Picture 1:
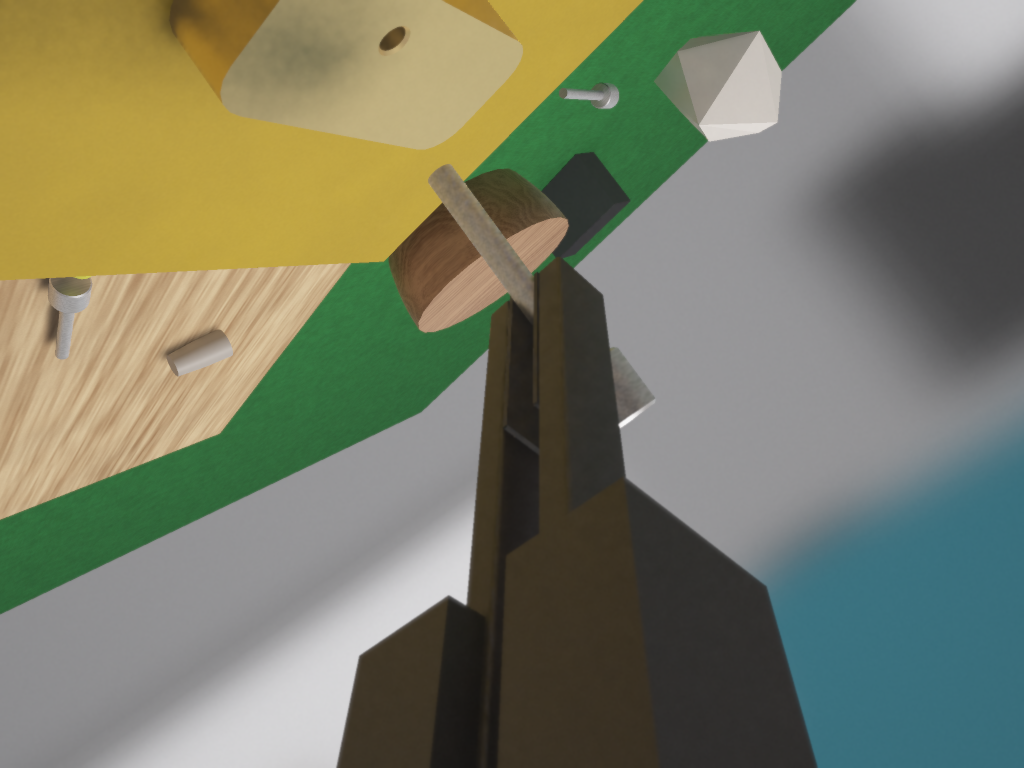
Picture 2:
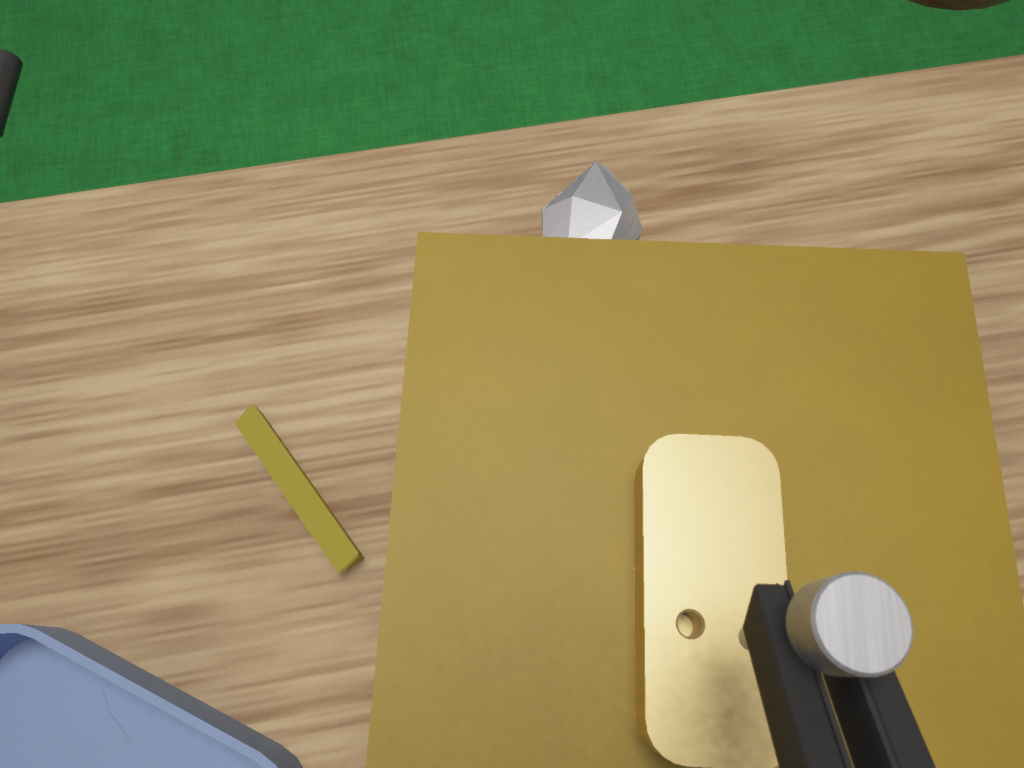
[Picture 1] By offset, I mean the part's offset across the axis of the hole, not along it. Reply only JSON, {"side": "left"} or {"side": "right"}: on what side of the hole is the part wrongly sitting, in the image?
{"side": "left"}

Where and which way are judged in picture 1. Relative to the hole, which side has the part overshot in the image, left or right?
Left

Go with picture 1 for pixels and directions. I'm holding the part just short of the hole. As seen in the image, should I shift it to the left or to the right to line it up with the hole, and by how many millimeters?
To the right, 7.0 mm
